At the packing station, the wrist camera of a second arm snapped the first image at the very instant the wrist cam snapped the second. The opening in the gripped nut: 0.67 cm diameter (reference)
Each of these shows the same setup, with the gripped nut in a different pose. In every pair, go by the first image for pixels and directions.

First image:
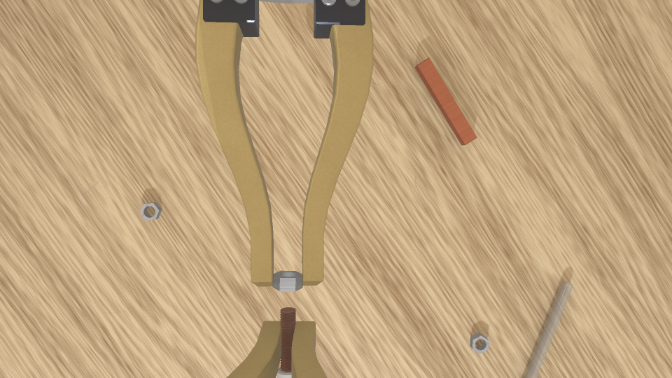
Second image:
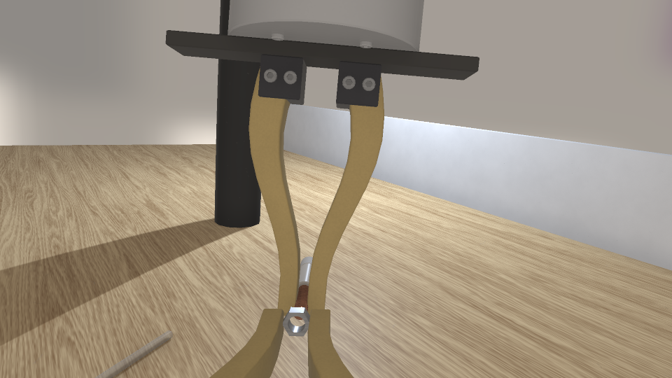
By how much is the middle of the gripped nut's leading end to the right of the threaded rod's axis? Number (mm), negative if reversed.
-0.1
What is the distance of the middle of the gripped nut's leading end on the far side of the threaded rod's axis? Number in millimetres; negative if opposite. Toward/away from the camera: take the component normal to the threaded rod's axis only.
-2.4
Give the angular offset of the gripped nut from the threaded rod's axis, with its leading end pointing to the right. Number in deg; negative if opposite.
-3
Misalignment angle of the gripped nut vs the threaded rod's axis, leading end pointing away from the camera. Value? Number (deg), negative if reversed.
+3

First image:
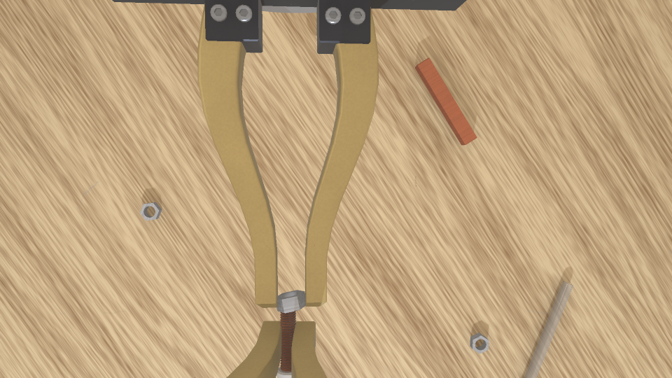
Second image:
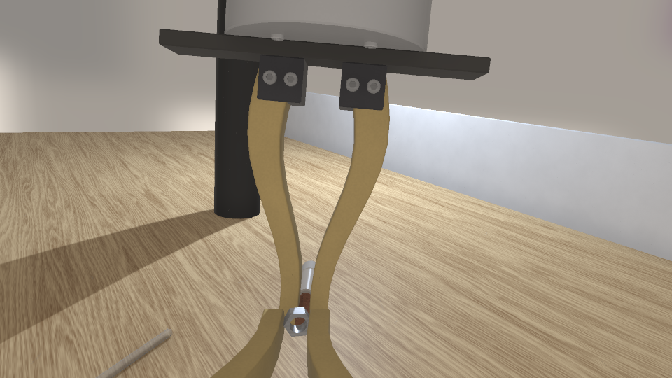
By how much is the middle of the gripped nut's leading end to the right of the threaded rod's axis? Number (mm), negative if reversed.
+1.6
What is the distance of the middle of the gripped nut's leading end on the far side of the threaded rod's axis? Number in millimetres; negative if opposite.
-4.0
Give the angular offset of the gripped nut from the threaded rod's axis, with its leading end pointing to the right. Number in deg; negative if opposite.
+11
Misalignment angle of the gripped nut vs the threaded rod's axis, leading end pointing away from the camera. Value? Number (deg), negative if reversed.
-2

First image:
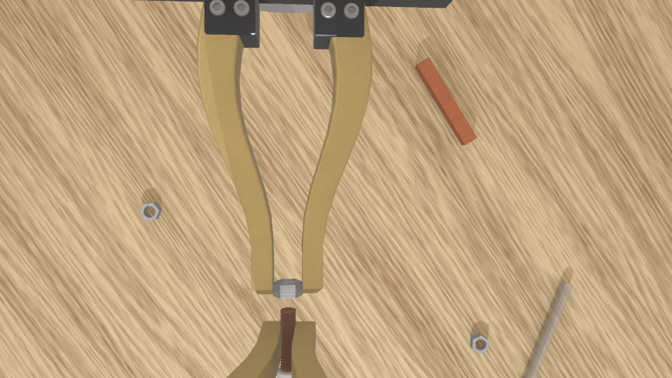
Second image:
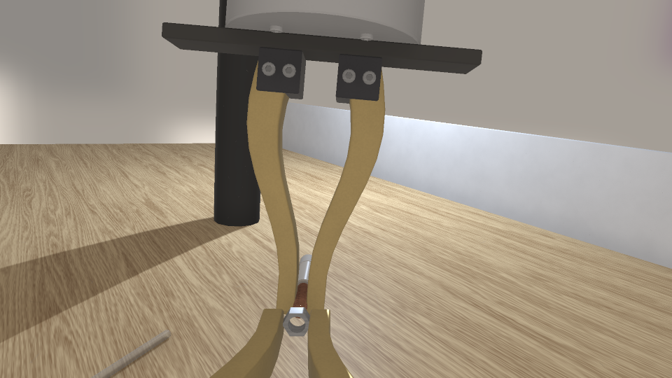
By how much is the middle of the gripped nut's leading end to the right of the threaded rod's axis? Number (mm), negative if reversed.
0.0
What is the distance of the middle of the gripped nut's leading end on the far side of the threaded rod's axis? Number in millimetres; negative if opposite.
0.0
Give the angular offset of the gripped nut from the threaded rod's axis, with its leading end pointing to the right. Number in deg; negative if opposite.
0
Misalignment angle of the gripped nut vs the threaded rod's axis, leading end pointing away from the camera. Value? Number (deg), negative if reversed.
0

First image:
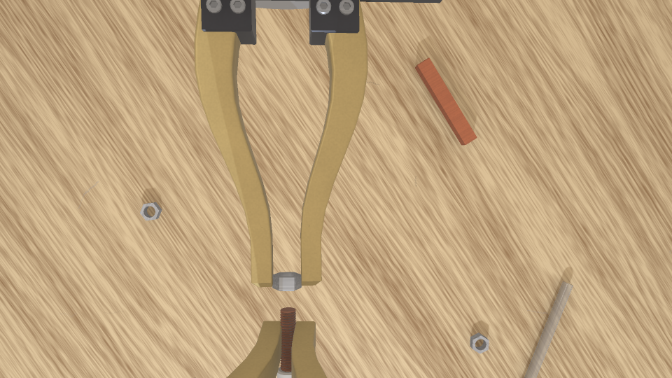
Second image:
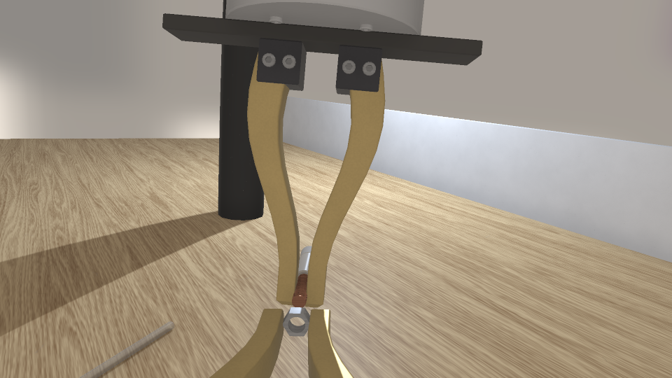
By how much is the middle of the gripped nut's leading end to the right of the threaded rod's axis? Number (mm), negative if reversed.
-0.3
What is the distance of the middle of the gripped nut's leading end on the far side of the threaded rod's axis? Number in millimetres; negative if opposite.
+3.2
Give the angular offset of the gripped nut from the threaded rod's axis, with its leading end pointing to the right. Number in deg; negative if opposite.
-1
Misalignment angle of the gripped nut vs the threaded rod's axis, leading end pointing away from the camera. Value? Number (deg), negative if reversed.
-1

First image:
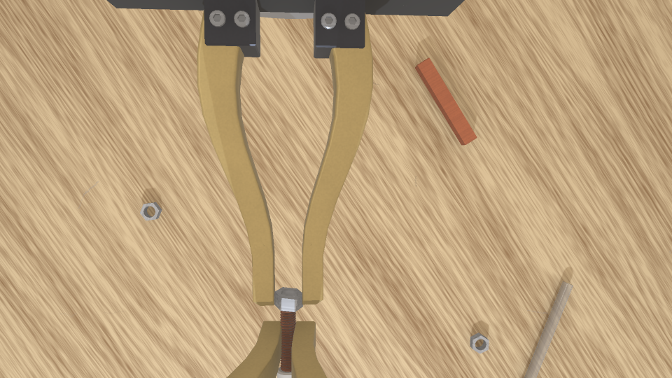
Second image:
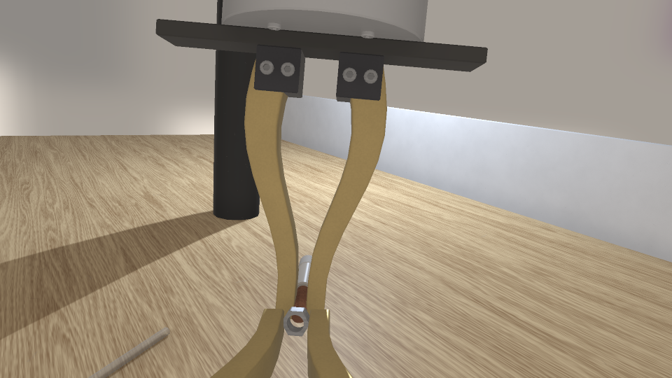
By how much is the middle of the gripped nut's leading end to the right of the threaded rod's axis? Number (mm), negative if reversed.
0.0
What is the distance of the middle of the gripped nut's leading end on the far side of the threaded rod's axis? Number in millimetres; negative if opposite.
+0.3
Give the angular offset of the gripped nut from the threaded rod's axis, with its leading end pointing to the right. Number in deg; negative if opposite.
-8
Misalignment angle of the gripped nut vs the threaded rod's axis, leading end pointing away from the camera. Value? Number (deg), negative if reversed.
+10

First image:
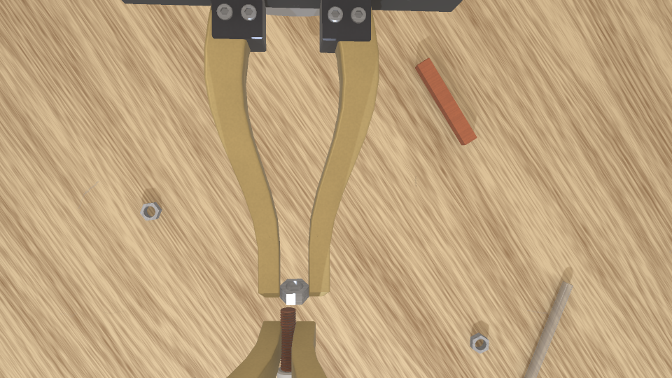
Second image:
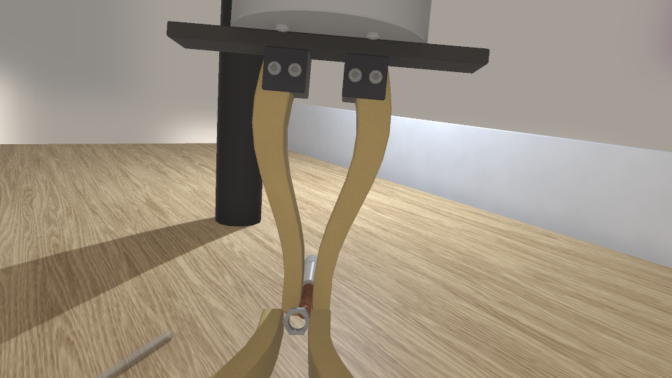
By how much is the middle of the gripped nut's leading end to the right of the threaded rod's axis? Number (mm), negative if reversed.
+2.4
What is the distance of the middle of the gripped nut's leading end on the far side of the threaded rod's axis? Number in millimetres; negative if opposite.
+0.9
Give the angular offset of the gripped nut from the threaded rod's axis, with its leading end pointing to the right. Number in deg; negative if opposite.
0
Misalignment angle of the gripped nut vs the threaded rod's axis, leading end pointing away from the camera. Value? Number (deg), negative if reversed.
+20
